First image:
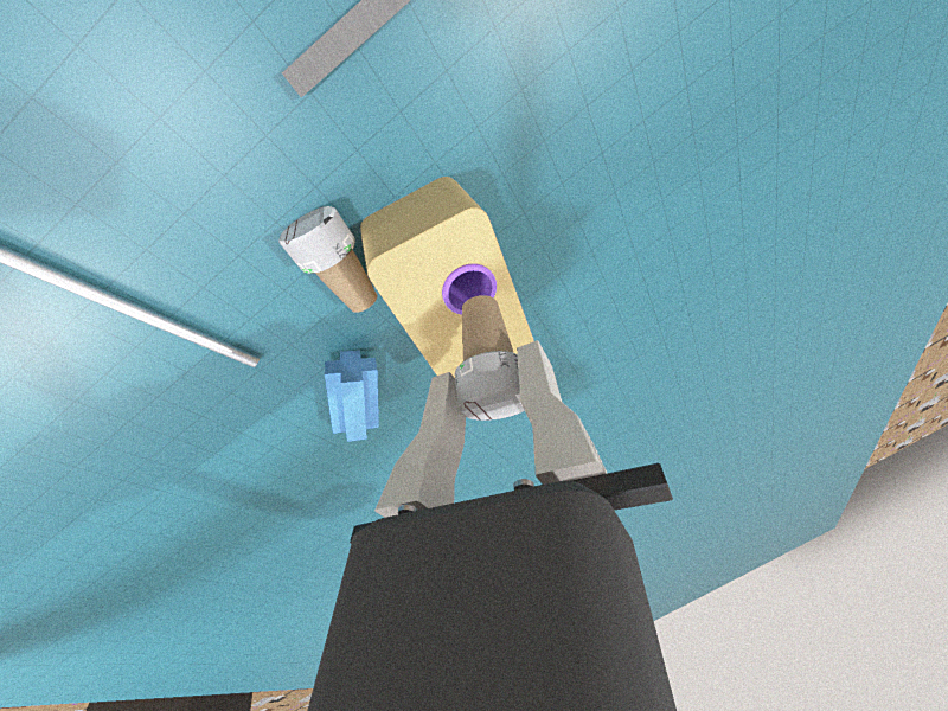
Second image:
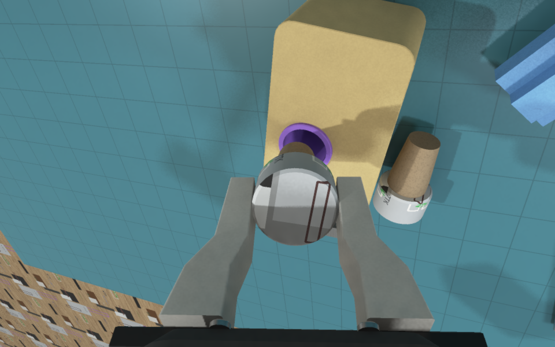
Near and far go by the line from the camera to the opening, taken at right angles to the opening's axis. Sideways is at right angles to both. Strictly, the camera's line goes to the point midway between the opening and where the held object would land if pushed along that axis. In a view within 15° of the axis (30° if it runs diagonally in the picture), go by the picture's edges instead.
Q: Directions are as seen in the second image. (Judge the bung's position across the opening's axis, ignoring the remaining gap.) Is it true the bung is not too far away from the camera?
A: Yes
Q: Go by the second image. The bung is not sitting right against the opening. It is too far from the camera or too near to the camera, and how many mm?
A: Too near to the camera, by 1.7 mm.
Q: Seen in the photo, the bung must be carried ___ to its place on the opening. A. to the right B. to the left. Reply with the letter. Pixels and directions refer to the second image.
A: A
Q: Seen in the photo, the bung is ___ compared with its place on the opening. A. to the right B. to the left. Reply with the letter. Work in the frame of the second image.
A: B
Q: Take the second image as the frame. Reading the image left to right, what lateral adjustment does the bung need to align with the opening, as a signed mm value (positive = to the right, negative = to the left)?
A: +0.9 mm
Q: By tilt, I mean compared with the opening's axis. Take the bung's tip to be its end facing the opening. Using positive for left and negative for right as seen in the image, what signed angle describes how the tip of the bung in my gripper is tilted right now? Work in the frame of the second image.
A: 9.9°
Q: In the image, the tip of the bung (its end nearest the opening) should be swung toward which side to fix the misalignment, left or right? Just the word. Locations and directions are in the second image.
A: right
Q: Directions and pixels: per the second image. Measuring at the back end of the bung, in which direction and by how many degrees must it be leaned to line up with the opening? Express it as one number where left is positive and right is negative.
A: +9.9°
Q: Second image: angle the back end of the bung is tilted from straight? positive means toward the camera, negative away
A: +21.2°
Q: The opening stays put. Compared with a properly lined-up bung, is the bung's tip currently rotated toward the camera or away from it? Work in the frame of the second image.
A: The tip is rotated 21.2° away from the camera.
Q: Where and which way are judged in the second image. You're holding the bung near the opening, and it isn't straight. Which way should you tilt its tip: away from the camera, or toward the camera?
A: toward
